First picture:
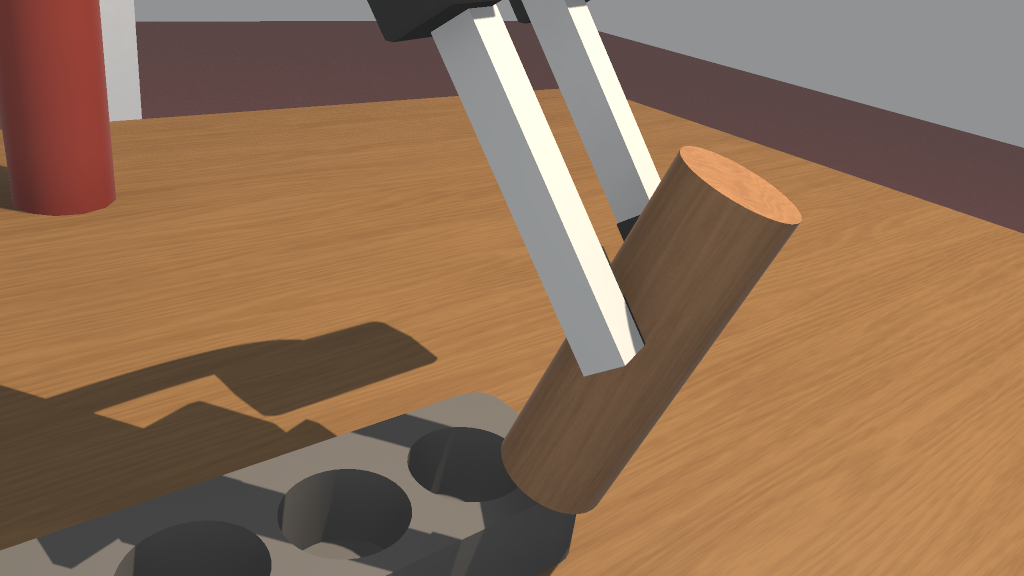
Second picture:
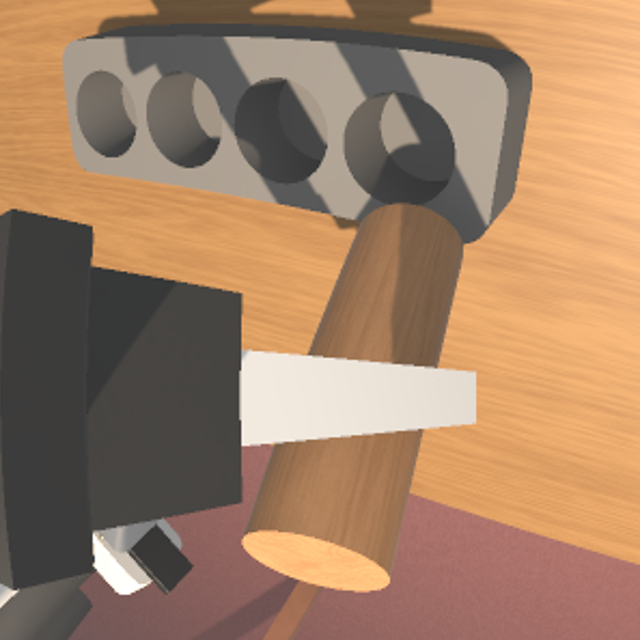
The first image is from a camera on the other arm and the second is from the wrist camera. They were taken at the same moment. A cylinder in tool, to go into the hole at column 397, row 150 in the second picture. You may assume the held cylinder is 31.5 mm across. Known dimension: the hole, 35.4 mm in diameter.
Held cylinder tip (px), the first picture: (552, 468)

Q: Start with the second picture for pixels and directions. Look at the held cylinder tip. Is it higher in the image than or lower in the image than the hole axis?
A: Lower

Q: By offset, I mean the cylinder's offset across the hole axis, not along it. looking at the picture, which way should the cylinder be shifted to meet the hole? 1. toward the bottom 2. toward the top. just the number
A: 2
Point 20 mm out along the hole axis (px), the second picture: (366, 170)

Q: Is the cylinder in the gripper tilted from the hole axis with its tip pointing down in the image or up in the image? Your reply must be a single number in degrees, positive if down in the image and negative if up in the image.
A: -17

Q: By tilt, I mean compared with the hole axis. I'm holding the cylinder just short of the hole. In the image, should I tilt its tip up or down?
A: Down
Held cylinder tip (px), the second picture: (409, 246)

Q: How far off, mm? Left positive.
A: -7.2 mm

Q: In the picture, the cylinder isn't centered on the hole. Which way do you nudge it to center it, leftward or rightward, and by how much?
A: Leftward, 7.2 mm
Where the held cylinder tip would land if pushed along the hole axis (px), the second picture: (422, 233)
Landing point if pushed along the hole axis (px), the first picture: (547, 497)
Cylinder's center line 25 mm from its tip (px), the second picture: (389, 308)
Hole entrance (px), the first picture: (466, 462)
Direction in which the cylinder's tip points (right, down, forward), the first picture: [-0.42, 0.78, 0.46]
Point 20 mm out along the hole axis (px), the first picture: (473, 405)
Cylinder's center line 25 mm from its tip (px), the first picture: (594, 405)

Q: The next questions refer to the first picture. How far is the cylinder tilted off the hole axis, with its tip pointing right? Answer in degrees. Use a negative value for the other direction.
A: -19

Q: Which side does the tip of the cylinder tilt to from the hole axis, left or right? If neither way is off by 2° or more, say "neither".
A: Left
